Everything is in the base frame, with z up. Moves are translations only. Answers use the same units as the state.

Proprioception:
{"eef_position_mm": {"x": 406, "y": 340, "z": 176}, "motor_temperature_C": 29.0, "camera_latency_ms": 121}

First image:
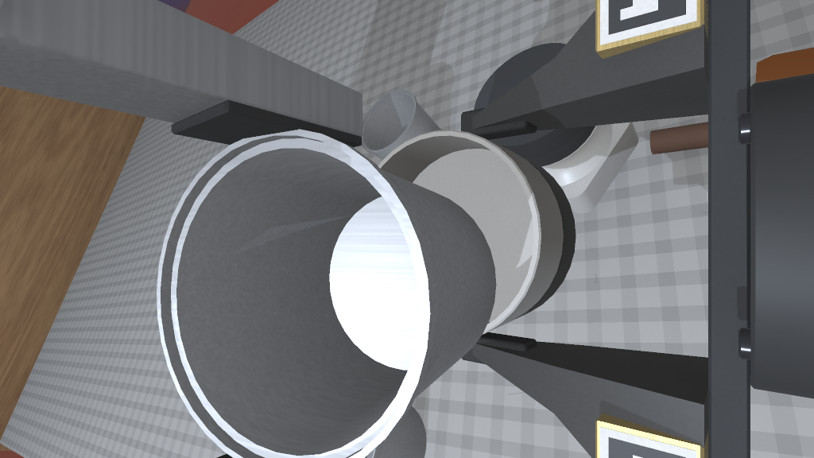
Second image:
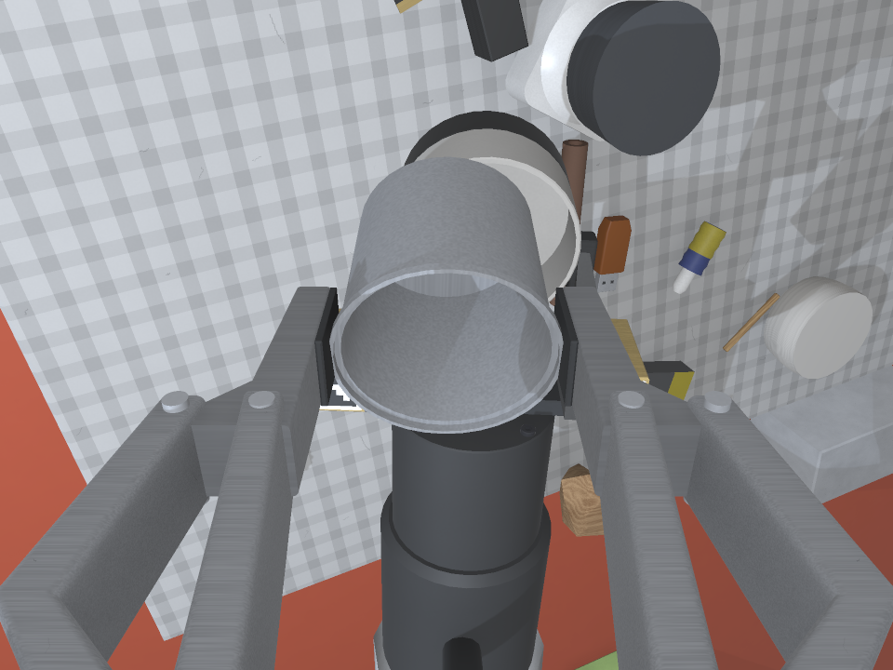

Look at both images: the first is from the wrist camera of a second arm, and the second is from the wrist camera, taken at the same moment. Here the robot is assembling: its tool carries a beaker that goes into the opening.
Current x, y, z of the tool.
{"x": 406, "y": 340, "z": 176}
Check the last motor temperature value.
29.0 C
